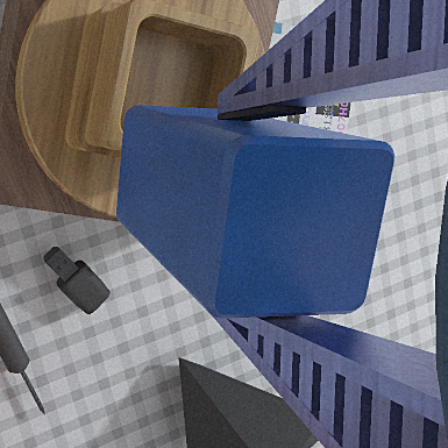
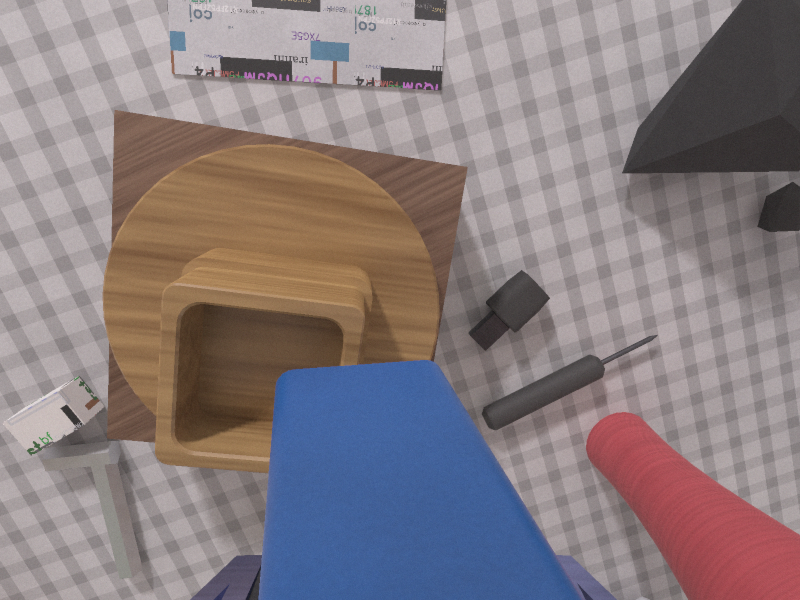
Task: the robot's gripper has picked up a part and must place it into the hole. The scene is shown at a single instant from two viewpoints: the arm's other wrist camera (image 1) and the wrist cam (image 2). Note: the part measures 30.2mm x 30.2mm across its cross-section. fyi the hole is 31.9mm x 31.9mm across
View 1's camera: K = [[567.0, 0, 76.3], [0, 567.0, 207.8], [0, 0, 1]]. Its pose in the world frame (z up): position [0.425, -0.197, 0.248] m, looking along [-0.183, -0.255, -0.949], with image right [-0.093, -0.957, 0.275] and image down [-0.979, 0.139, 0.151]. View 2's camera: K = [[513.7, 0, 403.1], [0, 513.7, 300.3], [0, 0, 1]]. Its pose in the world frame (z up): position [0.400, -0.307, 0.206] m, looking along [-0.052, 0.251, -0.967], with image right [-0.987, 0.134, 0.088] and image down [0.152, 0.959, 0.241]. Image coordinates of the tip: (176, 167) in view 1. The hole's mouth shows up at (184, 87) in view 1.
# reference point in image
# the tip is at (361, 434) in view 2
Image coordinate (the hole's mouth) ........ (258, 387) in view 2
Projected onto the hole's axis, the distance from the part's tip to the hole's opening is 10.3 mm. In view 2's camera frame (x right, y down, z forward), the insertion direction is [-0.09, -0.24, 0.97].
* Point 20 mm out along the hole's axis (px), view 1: (223, 82)
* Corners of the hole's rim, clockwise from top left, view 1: (141, 12), (247, 40), (223, 156), (118, 135)
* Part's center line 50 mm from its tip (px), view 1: (284, 222)
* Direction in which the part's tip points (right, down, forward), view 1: [-0.20, -0.26, 0.94]
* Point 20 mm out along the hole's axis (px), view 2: (235, 436)
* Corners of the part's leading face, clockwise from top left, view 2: (281, 373), (434, 362), (430, 487), (290, 504)
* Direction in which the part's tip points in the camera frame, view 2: [-0.20, -0.30, 0.93]
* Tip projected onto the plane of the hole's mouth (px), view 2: (360, 410)
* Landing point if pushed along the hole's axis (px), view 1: (159, 164)
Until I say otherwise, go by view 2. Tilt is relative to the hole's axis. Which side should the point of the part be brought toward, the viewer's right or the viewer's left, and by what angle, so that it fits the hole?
The viewer's right, 7°
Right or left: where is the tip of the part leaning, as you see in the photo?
left
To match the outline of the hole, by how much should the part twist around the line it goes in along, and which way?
Clockwise, 9°.
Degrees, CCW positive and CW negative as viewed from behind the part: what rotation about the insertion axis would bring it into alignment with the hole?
-9°
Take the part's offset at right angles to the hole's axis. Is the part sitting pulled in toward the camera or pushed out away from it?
Pushed out away from the camera, 1.1 mm.
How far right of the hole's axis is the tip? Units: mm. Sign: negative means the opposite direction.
21.5
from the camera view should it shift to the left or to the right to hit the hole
to the left
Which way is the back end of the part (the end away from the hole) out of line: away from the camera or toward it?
Away from the camera
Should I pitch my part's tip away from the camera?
Yes.
